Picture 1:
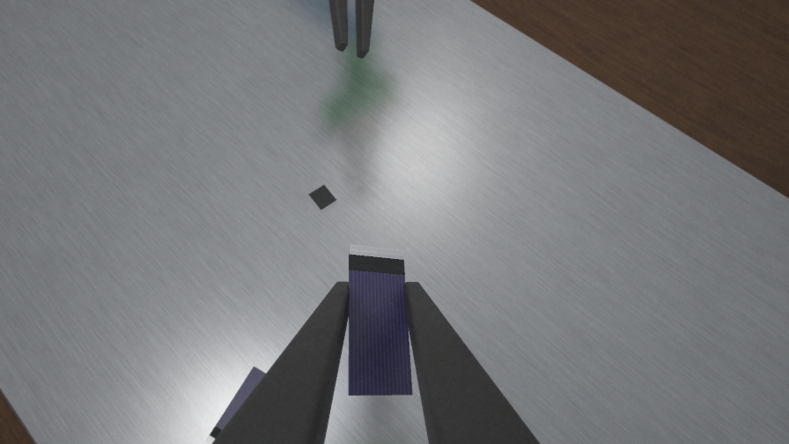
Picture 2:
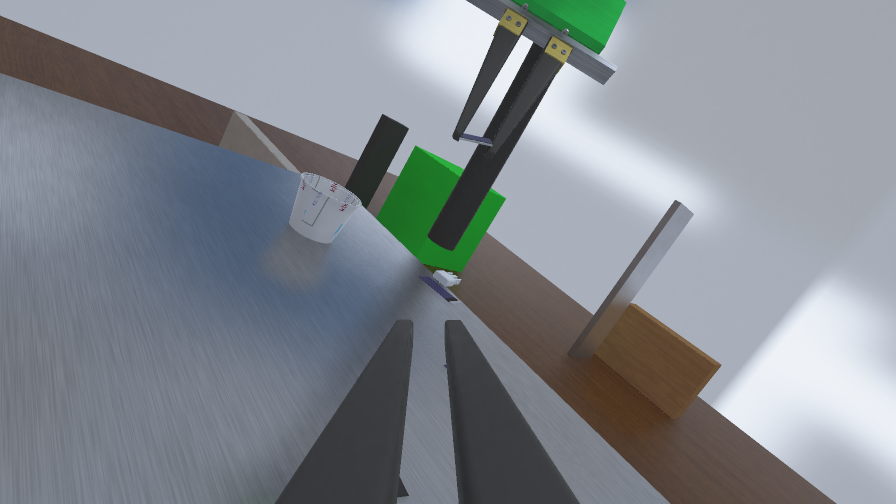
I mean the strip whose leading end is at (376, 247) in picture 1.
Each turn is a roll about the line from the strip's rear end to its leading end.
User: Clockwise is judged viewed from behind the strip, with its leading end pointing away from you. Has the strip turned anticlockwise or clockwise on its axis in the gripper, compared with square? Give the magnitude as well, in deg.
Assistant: Clockwise, 17.8°
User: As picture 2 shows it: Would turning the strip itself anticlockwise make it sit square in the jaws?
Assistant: No
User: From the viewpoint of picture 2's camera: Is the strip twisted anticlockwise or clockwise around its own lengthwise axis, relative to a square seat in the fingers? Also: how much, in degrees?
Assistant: Anticlockwise, 17.8°
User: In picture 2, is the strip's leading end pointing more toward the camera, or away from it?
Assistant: Toward
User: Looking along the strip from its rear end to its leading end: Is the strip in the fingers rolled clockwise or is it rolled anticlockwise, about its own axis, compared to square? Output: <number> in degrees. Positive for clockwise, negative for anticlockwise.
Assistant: 17.8
